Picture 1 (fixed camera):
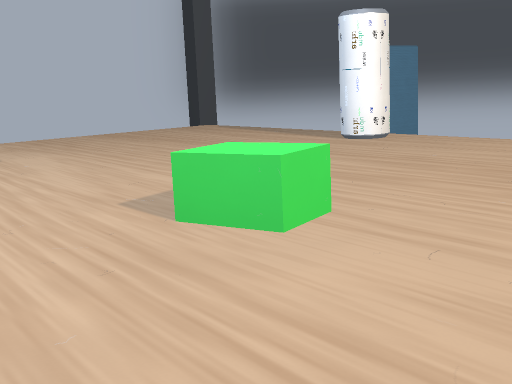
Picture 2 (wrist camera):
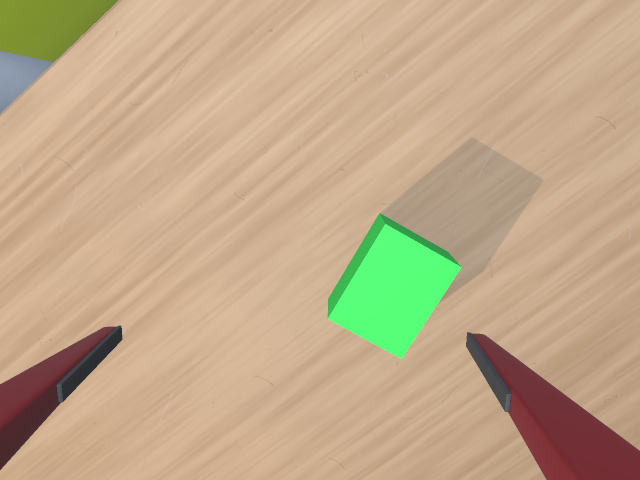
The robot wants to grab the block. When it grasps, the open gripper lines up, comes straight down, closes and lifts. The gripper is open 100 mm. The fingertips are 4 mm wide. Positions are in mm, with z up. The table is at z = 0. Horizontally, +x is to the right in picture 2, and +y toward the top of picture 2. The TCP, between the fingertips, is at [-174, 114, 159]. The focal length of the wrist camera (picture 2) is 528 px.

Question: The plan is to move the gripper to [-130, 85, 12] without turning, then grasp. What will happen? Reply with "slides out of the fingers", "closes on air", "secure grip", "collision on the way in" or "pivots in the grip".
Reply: secure grip

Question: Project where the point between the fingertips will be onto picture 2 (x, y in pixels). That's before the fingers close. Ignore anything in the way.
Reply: [388, 281]

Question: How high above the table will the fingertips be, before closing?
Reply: 12 mm
